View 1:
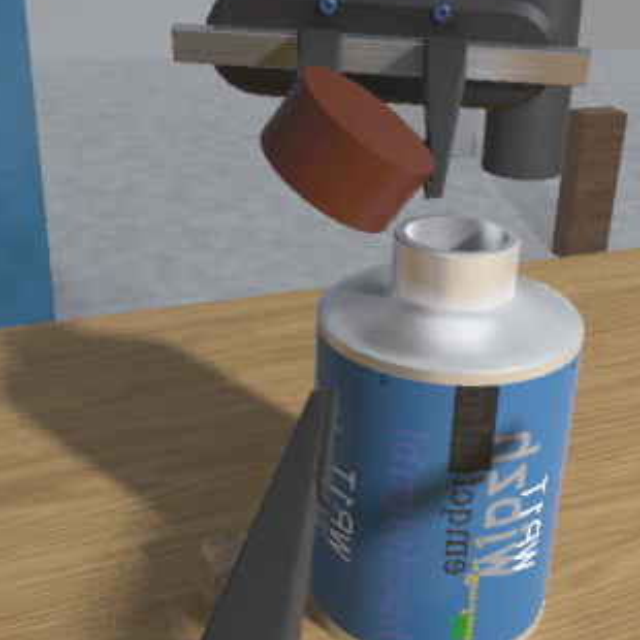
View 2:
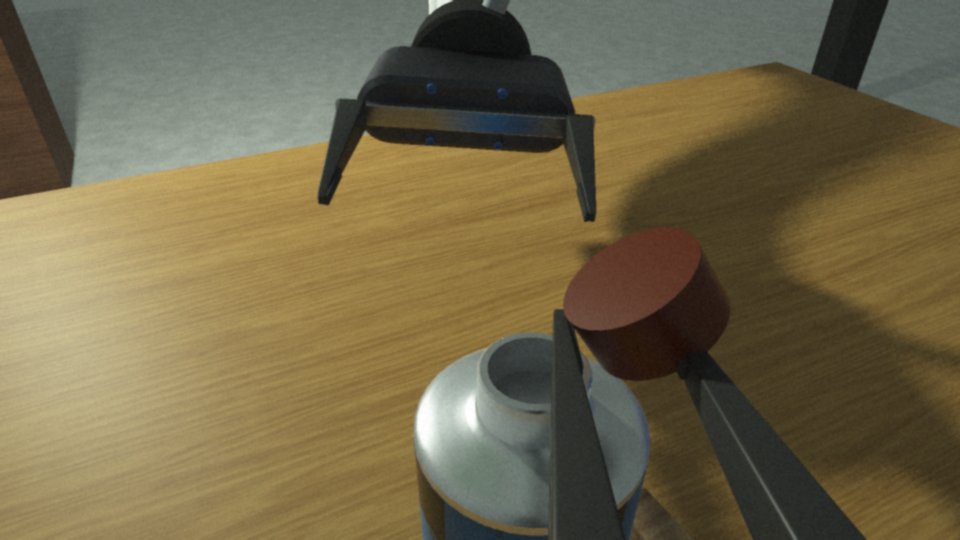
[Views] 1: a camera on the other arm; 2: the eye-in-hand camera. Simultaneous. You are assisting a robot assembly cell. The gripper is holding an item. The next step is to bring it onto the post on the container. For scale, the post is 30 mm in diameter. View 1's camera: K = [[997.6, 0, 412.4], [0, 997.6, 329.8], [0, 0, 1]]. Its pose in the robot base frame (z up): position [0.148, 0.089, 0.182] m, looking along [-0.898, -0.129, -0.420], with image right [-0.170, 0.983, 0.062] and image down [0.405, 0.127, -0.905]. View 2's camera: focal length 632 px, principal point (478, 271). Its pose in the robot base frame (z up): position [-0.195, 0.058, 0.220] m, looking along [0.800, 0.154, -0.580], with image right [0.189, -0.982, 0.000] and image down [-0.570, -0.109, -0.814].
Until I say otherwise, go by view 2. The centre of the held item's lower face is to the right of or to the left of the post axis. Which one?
Right
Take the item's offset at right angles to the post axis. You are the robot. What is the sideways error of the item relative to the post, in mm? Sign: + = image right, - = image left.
+29.6 mm
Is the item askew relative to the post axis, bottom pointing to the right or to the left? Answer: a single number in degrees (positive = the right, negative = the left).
34
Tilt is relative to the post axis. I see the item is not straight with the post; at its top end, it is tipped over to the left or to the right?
It is tipped to the left.
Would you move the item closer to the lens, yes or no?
Yes
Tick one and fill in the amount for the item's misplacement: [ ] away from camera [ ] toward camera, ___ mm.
Away from camera, 10.1 mm
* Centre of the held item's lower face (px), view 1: (325, 179)
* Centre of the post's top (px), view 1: (457, 233)
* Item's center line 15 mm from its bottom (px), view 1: (364, 129)
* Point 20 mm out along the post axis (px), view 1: (464, 150)
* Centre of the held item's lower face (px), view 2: (660, 327)
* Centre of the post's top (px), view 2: (534, 368)
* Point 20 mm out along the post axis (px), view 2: (538, 308)
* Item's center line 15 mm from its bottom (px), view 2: (633, 284)
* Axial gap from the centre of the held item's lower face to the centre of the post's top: 12.0 mm
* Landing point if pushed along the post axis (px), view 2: (652, 361)
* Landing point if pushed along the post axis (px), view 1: (324, 229)
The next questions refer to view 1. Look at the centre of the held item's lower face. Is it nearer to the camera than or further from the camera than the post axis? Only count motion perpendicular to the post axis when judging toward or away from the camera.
Nearer
